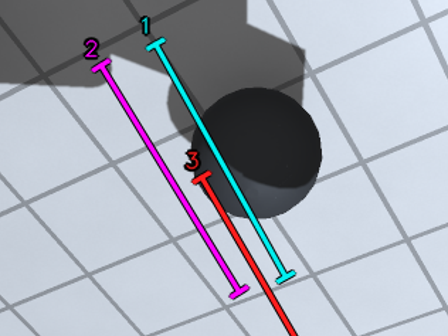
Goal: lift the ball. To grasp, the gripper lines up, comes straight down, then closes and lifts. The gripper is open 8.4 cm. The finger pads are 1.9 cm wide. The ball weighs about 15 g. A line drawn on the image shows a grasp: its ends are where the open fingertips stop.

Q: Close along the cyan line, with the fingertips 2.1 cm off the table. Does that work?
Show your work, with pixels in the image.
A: Open fingertips: (155, 44) and (285, 277)
Way in: clear.
The fingers overlap it by 1.6 cm from their tips.
Width at the pads: 3.4 cm
Once gripped, the pads press on it about 10° from head-on.
Weight: about 15 g
Center of mass: (256, 153), 0.8 cm horizontally from the middle of where it's gripped
The pads can hold that.
Answer: Yes
